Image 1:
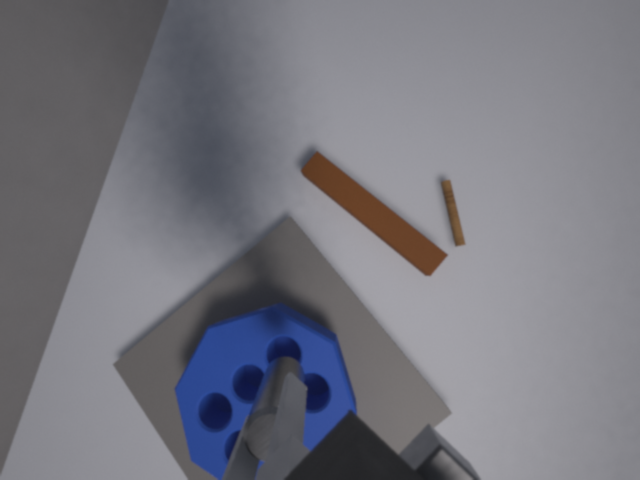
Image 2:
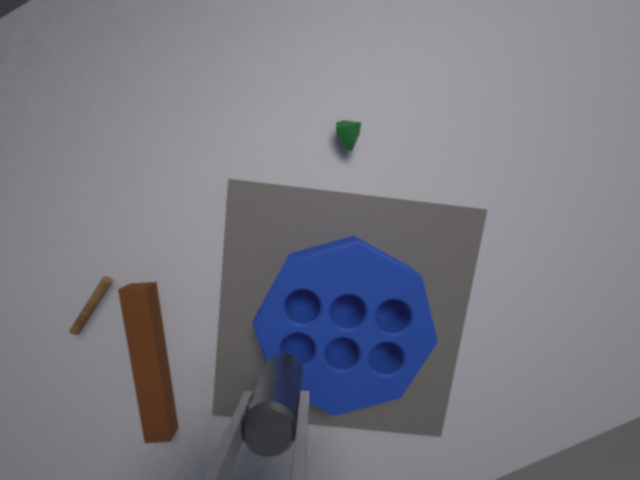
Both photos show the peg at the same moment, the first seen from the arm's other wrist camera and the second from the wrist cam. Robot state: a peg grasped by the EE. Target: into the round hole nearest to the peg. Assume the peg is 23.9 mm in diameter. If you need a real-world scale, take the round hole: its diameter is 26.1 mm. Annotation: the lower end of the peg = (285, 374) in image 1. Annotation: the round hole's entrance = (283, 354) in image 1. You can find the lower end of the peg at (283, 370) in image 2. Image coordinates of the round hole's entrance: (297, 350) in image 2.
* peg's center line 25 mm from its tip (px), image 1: (279, 397)
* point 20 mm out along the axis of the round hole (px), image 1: (276, 363)
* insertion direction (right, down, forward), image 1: [0.09, 0.09, 0.99]
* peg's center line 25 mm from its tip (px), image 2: (278, 393)
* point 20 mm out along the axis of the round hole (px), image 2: (295, 366)
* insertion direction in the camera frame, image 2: [-0.01, -0.15, 0.99]
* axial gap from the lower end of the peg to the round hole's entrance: 36.4 mm
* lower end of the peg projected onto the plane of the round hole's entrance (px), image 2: (289, 341)
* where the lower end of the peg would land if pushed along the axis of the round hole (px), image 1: (295, 356)

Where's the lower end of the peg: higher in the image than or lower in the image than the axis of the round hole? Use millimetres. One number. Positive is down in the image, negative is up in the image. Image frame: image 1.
1.0

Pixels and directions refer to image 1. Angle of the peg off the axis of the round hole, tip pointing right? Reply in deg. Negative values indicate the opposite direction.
-6

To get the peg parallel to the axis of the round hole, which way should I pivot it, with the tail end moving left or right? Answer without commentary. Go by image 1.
left

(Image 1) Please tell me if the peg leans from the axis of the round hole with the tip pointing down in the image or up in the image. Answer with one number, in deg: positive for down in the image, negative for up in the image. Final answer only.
-6

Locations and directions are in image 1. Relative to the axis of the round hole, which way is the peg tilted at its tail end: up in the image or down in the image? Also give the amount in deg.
6° down

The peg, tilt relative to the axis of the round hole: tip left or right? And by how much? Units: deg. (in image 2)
2° right

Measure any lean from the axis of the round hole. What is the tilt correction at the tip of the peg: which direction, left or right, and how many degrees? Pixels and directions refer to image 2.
Left, 2°

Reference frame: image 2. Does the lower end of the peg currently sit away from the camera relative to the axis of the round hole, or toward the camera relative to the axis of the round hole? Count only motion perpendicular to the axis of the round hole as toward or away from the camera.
toward

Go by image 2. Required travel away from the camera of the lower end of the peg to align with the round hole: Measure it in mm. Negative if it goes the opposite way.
6.5
